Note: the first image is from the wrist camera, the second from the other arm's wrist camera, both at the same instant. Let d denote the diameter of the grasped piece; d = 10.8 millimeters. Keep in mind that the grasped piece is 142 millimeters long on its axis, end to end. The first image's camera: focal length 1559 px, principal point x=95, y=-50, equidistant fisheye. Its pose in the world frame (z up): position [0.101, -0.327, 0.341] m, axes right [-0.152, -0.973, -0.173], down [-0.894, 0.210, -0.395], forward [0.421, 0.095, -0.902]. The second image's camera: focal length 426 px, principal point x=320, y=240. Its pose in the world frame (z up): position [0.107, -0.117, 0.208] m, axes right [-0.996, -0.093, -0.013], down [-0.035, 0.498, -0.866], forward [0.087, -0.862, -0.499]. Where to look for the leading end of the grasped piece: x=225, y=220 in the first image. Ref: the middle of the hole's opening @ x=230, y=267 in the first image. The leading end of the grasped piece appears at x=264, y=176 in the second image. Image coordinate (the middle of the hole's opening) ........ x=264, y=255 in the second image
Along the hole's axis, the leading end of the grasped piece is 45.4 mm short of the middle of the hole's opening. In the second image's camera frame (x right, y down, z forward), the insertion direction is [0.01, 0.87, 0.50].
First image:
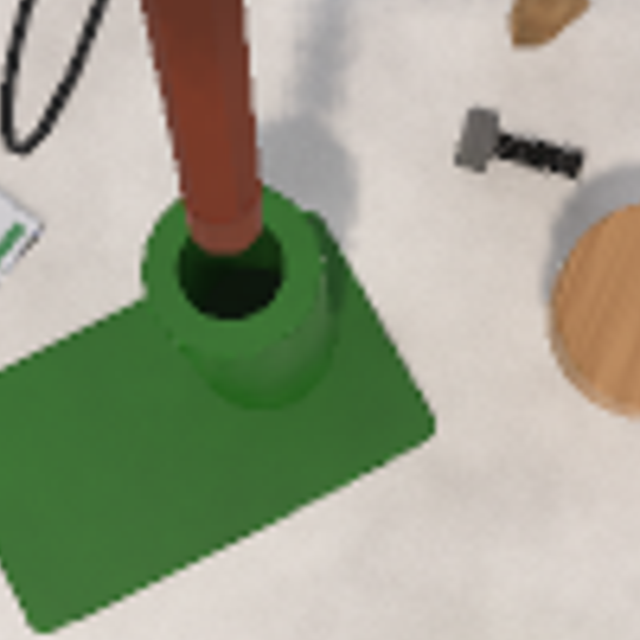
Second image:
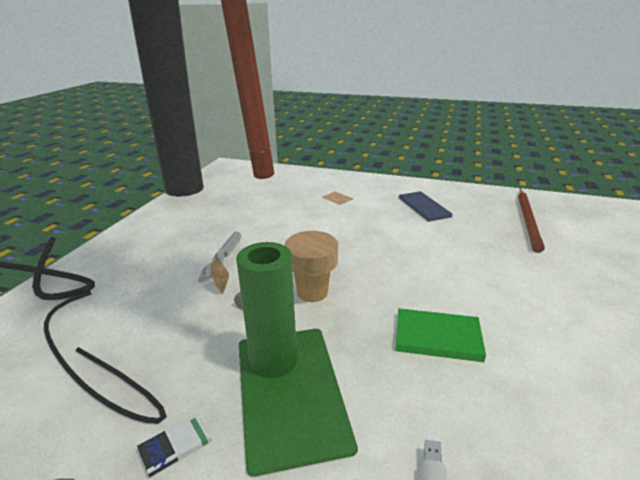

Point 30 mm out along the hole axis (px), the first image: x=212, y=226
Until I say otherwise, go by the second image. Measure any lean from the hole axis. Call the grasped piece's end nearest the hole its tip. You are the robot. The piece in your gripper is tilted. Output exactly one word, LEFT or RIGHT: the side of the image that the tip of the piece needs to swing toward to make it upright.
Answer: LEFT
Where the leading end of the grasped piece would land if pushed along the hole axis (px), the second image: x=270, y=252
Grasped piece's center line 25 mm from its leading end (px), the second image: x=255, y=126
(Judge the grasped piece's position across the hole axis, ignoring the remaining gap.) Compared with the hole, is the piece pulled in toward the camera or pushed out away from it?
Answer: Pushed out
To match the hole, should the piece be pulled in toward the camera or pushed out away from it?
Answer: Pulled in
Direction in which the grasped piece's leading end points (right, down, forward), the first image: [0.13, 0.50, 0.86]
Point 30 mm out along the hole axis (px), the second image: x=259, y=206
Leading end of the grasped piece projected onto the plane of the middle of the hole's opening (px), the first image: x=251, y=282
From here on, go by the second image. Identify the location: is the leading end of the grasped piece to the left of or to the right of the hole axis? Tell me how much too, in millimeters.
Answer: 4 mm right
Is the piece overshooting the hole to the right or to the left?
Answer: right
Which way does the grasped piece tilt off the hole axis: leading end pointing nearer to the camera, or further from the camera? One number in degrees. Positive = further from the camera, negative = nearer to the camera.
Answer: -5
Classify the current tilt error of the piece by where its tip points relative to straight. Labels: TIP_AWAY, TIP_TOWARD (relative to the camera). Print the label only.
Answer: TIP_TOWARD
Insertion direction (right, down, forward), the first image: [0.17, 0.39, 0.90]
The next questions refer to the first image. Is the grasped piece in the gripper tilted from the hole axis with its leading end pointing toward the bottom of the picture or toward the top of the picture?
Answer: Down
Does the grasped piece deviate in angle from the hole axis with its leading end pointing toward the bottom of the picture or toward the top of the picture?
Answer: Down
